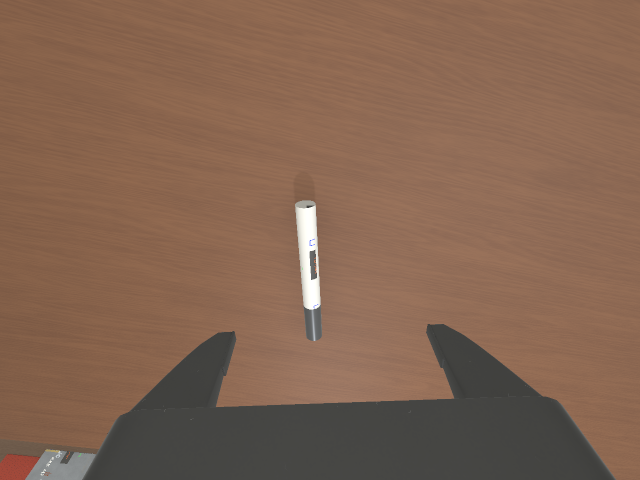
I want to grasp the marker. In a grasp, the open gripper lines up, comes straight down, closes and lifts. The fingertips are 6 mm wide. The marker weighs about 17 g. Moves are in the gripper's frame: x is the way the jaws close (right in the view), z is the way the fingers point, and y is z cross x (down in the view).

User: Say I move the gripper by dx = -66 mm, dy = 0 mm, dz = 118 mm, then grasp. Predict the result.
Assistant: A finger hits the marker on the way in.

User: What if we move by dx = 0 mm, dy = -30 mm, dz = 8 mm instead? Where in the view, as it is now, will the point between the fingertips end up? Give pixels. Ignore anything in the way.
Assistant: (328, 269)

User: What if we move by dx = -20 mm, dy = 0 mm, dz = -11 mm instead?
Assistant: (285, 351)
